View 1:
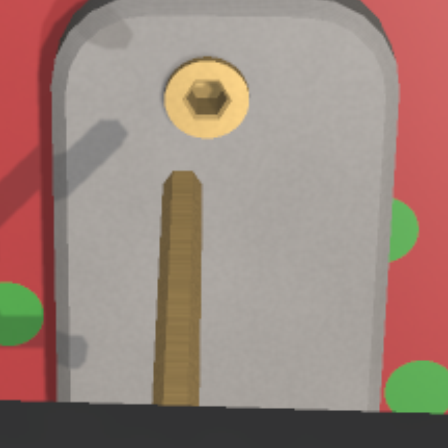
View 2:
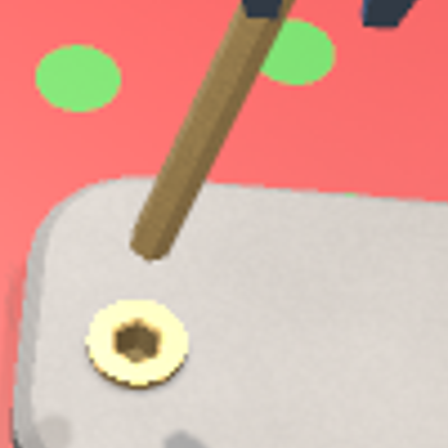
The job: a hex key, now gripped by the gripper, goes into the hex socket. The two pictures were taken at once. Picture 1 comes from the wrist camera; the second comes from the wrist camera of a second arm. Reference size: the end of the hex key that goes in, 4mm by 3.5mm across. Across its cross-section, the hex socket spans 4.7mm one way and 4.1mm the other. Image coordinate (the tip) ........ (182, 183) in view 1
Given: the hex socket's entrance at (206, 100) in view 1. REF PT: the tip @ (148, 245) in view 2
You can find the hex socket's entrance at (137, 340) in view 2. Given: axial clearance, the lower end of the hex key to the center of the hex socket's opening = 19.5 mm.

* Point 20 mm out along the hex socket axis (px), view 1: (206, 185)
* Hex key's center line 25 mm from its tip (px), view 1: (176, 371)
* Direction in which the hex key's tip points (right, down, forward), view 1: [0.00, -0.51, 0.86]
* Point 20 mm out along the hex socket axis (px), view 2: (150, 220)
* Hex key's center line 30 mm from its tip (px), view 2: (245, 45)
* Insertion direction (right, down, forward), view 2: [-0.03, 0.59, 0.80]
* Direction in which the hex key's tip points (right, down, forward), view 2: [-0.23, 0.56, 0.80]
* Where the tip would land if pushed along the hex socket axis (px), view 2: (136, 361)
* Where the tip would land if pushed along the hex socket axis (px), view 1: (185, 100)

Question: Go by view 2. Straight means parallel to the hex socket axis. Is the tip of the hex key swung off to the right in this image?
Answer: No.

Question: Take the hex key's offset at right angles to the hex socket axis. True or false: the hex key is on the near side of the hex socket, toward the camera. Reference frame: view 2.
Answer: True

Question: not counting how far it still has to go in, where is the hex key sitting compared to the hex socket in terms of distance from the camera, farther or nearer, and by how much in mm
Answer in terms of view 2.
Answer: nearer, 2.4 mm

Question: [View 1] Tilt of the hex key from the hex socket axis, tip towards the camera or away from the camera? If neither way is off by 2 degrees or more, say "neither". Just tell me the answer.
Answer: Towards
